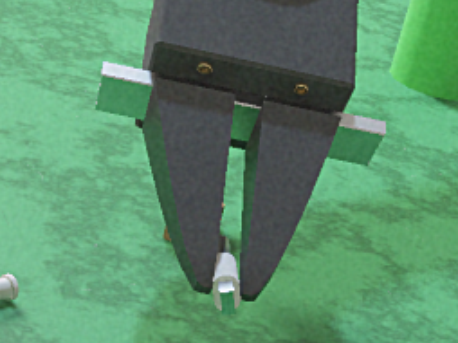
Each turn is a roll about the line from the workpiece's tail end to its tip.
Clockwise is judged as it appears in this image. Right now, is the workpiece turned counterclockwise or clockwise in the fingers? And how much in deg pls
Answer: Counterclockwise, 18°
